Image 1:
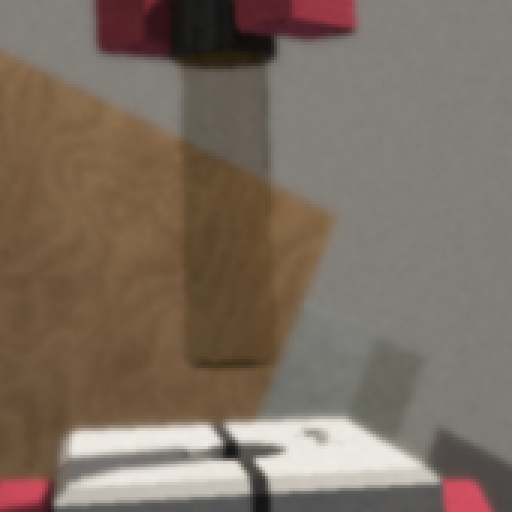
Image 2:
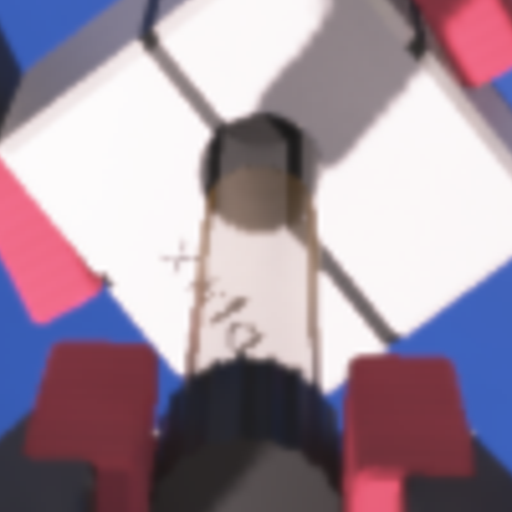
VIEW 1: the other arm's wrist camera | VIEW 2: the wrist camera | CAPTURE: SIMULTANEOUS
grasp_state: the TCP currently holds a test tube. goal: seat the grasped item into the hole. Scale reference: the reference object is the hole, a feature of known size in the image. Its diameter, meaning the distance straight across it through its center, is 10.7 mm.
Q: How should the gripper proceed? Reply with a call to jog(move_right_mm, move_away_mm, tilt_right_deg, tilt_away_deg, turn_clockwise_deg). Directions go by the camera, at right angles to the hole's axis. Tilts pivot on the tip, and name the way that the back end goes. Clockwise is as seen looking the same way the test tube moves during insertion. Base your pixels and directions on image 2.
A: jog(-0.1, 0.0, 0, 0, 0)
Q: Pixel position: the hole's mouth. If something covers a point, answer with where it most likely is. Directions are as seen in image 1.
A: [233, 450]
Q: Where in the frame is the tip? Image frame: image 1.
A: [230, 364]
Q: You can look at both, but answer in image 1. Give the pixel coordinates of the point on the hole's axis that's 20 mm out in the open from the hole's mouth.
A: [228, 254]
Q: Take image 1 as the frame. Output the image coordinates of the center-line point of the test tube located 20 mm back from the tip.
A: [226, 175]
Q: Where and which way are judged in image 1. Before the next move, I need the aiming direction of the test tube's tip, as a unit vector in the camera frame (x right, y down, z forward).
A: [0.02, 0.98, -0.22]
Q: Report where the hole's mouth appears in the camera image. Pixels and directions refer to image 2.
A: [260, 173]
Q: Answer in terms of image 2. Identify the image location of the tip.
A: [259, 216]
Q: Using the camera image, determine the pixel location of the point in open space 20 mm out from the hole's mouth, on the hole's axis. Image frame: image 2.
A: [256, 282]
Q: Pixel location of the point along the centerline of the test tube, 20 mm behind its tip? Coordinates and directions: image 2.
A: [254, 340]
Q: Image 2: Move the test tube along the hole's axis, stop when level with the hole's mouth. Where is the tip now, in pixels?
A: [261, 173]
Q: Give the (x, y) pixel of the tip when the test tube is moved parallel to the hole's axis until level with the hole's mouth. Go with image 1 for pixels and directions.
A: [232, 450]
